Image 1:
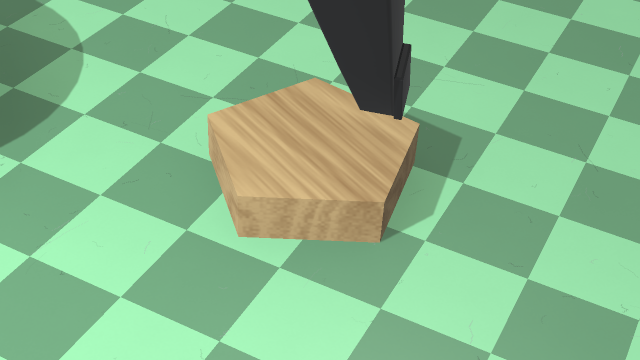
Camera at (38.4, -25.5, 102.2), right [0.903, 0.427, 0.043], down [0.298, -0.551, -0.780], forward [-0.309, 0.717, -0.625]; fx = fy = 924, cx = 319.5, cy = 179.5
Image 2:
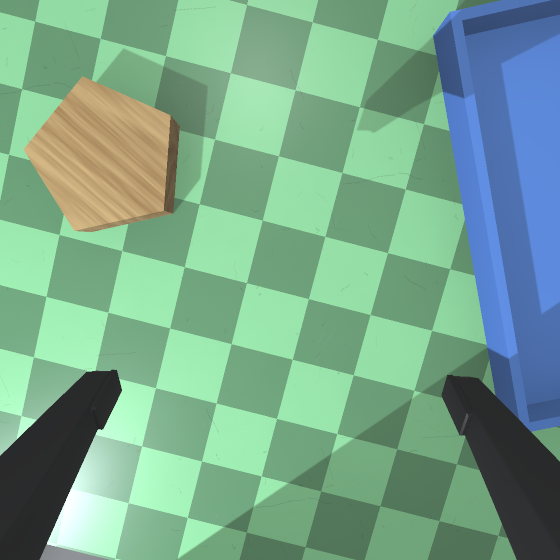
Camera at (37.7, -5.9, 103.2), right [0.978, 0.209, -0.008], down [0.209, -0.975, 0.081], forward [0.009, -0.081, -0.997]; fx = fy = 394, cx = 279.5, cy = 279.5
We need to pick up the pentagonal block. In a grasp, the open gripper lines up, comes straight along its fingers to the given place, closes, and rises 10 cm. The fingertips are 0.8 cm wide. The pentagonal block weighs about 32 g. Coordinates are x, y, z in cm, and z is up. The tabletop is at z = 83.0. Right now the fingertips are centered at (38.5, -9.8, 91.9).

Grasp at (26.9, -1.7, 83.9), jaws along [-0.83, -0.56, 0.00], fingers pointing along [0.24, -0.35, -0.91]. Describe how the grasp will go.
It slips out as the fingers close.
